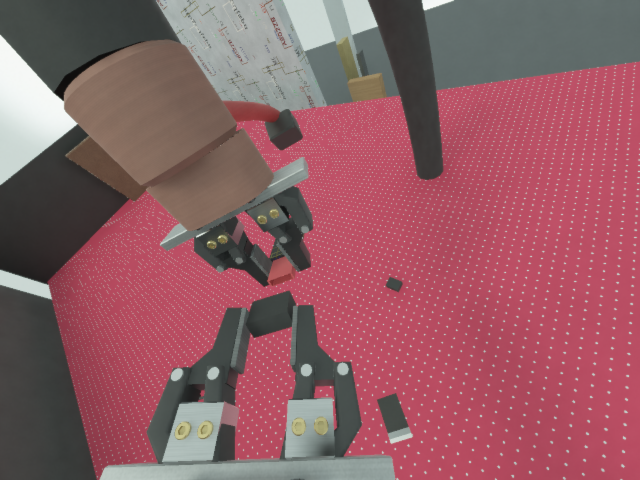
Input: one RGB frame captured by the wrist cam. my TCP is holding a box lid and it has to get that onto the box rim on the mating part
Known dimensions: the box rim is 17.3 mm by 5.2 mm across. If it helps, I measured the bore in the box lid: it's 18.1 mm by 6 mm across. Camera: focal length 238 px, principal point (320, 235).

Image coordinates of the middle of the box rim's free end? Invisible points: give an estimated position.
(281, 279)

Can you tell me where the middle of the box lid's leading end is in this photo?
(274, 302)

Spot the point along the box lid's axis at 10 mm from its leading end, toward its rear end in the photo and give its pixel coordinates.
(272, 314)

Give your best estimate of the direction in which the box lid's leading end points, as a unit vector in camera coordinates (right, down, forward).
[-0.05, -0.40, 0.92]

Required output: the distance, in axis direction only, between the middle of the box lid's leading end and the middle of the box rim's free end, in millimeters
22.2

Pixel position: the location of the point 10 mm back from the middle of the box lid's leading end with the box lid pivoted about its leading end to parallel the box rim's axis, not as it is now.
(271, 315)

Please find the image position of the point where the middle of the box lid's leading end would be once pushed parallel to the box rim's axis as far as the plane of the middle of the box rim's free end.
(279, 277)

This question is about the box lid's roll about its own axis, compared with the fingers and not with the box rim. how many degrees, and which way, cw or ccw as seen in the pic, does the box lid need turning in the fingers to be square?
17° cw

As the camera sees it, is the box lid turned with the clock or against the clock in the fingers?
against

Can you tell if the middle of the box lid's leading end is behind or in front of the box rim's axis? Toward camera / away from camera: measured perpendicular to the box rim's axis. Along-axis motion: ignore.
in front

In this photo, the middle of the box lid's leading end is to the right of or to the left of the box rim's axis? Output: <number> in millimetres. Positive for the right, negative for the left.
-1.1

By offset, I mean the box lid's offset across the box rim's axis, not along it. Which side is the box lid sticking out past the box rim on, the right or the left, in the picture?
left

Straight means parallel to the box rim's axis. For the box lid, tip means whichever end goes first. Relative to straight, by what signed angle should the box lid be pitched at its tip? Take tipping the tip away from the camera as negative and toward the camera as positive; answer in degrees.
+5°

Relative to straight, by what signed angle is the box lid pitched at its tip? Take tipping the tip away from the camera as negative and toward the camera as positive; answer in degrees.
-5°

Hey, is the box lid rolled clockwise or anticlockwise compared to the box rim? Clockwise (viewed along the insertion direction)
clockwise

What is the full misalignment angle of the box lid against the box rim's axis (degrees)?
5
